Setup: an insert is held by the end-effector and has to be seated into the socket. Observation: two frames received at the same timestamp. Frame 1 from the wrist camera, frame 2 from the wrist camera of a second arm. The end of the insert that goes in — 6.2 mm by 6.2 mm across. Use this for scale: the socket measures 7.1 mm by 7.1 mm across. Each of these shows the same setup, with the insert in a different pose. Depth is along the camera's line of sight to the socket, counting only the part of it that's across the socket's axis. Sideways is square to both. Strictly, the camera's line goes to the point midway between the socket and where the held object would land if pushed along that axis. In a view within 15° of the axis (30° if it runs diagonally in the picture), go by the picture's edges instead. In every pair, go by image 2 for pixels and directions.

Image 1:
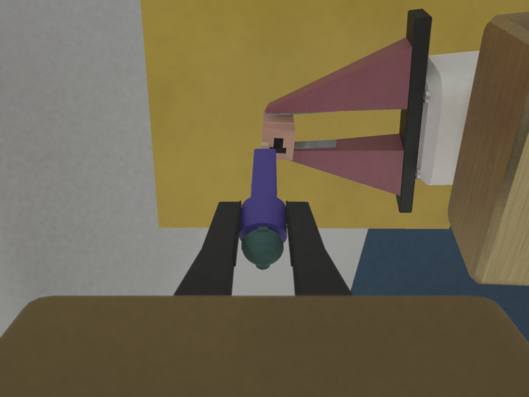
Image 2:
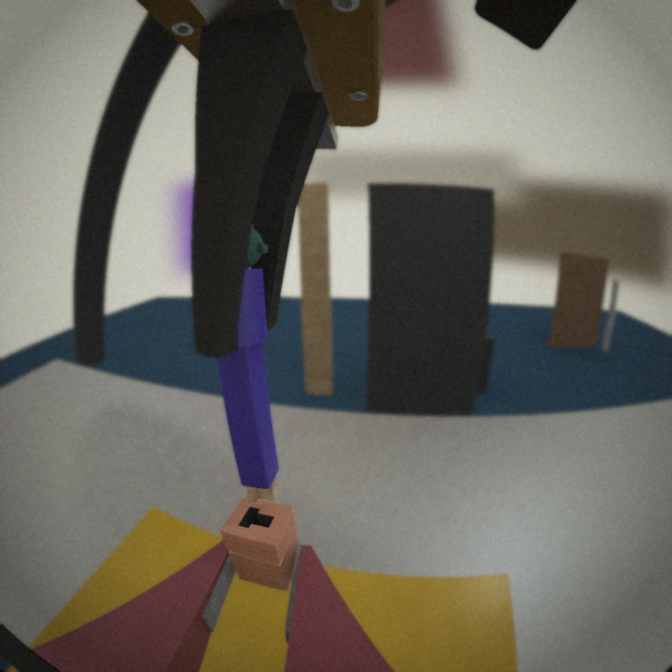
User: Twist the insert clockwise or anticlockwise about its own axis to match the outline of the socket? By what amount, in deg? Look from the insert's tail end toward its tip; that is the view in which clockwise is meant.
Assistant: 3° clockwise
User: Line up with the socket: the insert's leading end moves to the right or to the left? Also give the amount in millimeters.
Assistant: 3 mm left

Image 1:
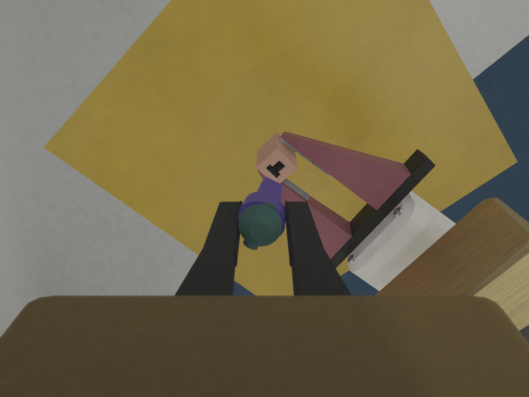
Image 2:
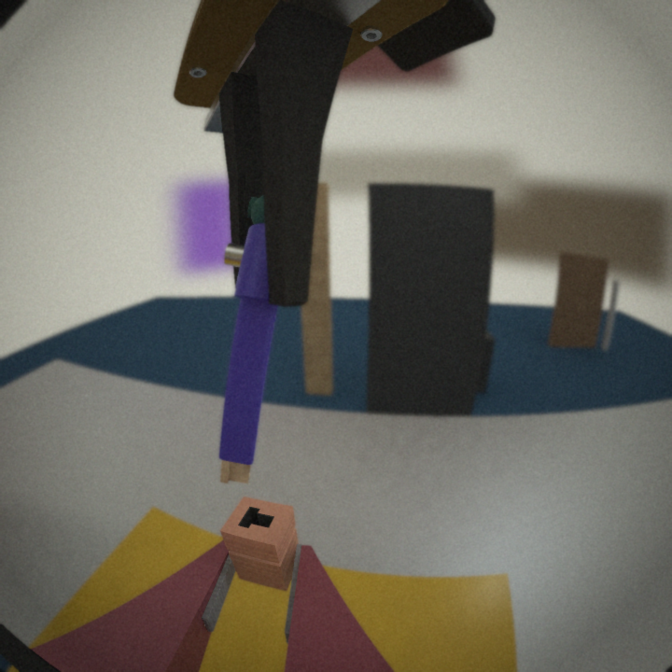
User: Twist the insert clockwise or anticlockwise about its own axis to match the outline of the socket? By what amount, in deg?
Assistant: 20° clockwise
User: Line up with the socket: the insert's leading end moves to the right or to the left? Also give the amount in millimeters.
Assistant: 3 mm right

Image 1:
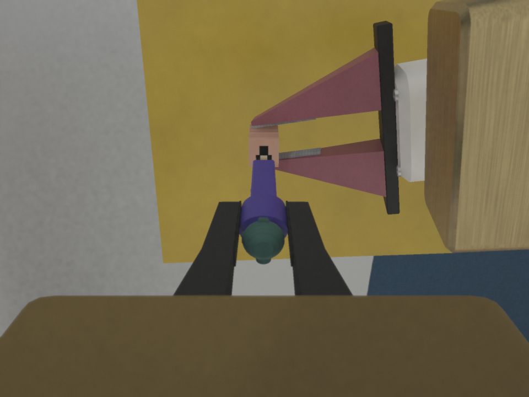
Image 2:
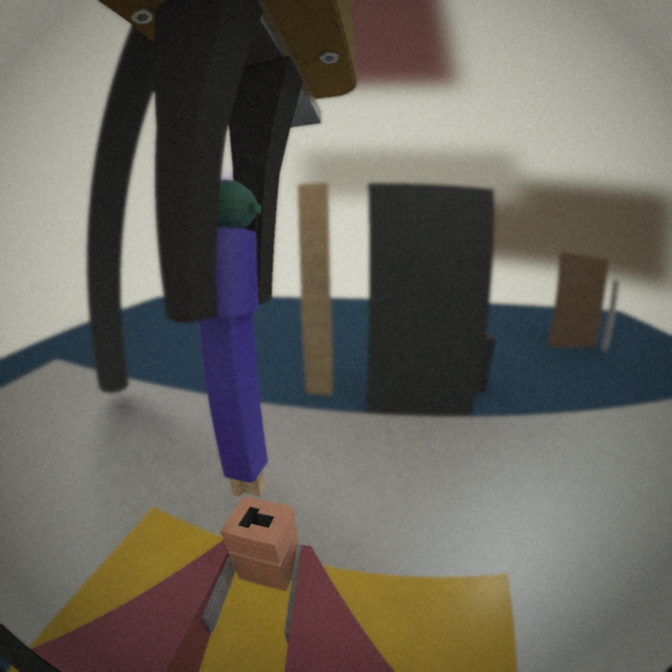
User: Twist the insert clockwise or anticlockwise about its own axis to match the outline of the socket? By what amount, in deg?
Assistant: 0°
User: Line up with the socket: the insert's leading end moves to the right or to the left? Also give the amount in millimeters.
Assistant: 0 mm

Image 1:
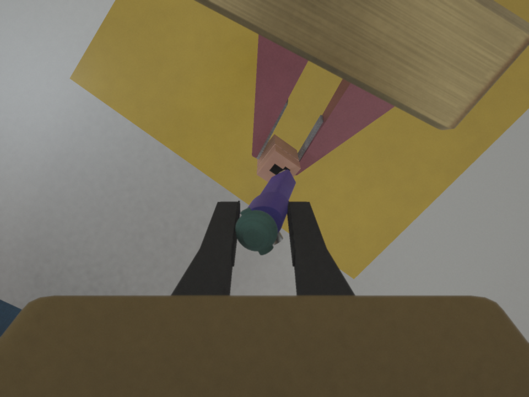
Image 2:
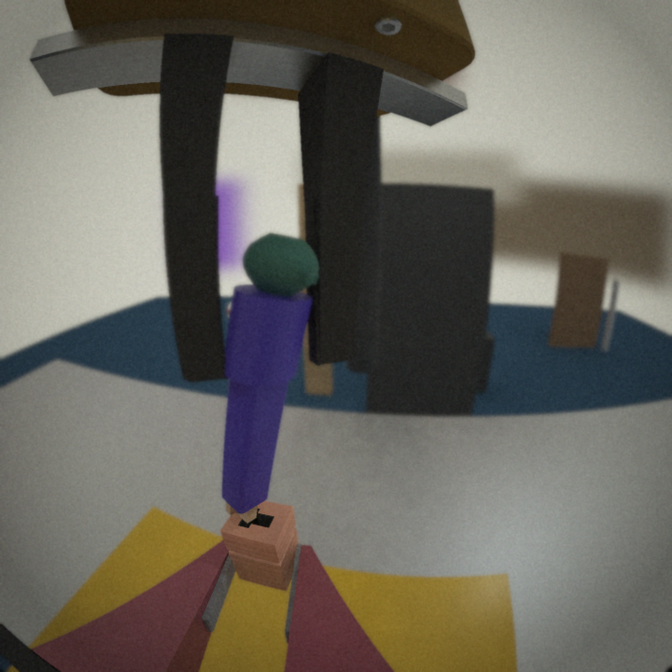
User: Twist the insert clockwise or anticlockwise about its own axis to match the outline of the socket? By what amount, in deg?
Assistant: 23° anticlockwise
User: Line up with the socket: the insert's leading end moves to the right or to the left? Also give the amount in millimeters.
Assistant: 3 mm right

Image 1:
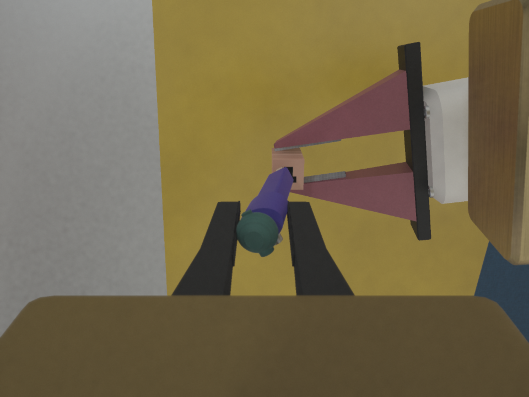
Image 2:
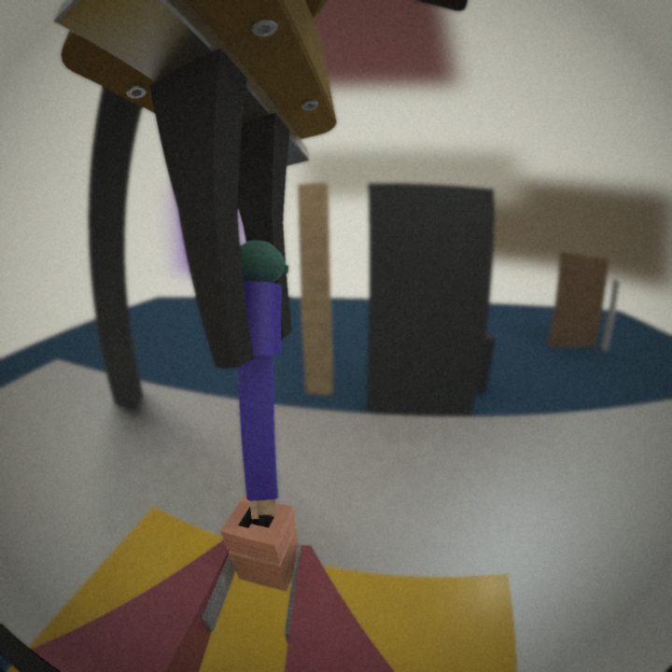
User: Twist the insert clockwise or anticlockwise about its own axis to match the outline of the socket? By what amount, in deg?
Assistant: 29° clockwise
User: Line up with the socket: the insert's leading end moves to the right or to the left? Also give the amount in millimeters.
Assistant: 2 mm left
